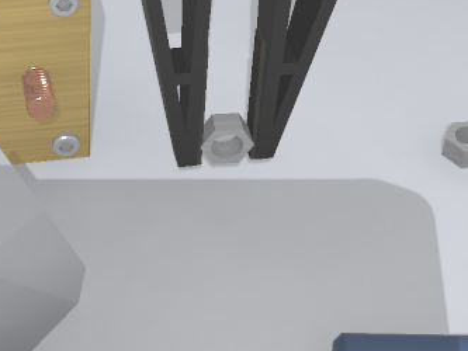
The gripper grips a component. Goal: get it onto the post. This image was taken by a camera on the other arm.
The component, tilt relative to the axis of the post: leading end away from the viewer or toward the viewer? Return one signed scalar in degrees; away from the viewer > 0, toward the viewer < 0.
0
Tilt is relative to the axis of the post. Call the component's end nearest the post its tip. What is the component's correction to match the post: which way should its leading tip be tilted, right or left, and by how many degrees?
Left, 4 degrees
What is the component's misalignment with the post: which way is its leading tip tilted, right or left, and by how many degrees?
Right, 4 degrees
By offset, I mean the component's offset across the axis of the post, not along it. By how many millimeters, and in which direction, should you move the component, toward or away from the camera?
17.2 mm toward the camera
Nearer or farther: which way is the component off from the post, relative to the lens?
Farther
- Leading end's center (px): (223, 129)
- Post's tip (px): (41, 109)
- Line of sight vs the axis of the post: 41 degrees
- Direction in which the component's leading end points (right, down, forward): [-0.04, -0.69, 0.73]
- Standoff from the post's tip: 1.5 mm
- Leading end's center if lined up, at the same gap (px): (42, 113)
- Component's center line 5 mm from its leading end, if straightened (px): (228, 145)
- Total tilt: 4 degrees
